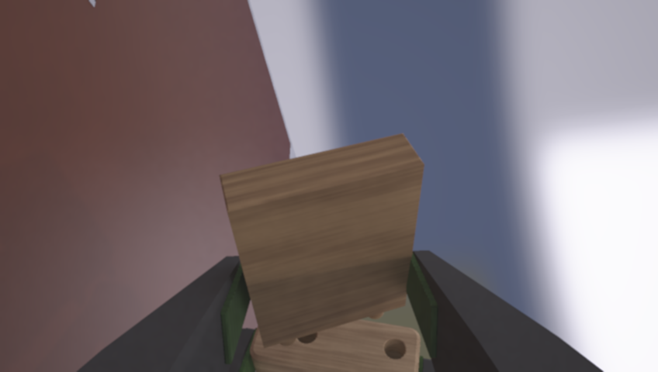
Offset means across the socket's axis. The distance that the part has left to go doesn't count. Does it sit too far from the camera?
Yes.

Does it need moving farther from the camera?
No.

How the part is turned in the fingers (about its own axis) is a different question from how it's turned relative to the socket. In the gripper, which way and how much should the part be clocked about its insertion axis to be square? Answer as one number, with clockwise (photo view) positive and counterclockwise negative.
15.8°

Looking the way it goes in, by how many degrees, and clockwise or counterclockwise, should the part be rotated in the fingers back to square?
It should be rotated 15.8° clockwise back to square.

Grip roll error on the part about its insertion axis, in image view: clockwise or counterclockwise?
counterclockwise

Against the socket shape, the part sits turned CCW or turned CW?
CCW

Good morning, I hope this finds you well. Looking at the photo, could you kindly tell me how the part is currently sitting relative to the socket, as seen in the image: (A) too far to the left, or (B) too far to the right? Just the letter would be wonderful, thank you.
A

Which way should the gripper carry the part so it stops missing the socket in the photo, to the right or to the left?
It should carry it to the right.

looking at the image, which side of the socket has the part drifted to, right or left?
left
